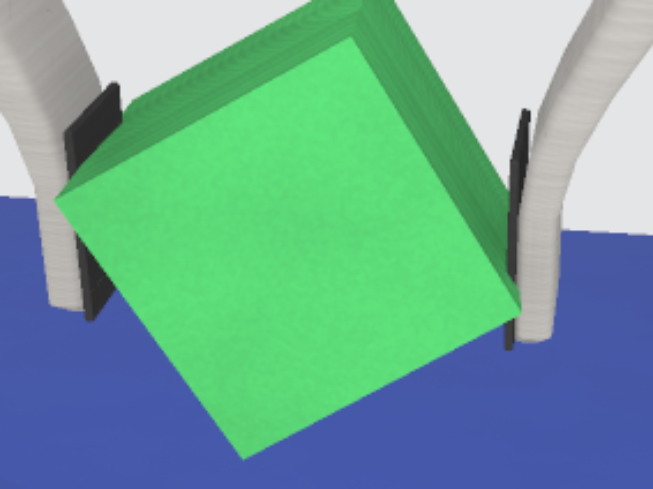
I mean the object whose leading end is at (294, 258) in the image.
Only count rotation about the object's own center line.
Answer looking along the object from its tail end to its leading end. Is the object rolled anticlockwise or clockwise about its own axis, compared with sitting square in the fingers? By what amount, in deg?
31 degrees clockwise
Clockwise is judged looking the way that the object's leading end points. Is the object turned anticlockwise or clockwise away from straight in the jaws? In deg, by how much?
31 degrees clockwise
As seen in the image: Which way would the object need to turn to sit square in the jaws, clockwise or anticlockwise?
clockwise
